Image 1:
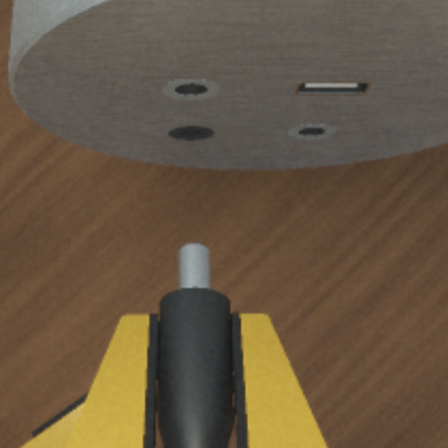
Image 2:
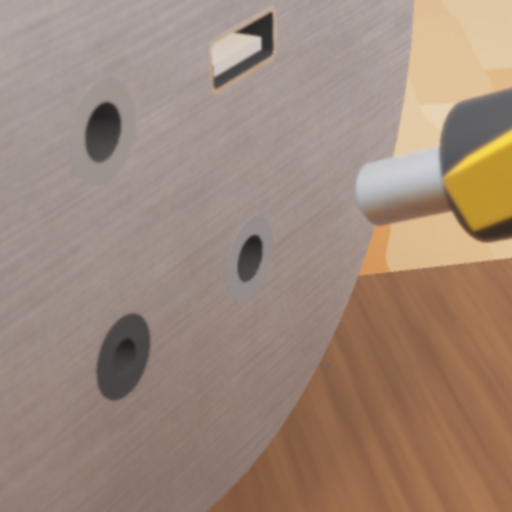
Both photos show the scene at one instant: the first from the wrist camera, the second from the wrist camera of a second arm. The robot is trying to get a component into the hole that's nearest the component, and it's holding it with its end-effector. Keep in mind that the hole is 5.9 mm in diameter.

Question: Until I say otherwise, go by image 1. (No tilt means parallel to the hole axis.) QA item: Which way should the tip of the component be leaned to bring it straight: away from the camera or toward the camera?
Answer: The tip should be leaned 23.8° toward the camera.
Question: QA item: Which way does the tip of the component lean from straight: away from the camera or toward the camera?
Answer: The tip leans 23.8° away from the camera.
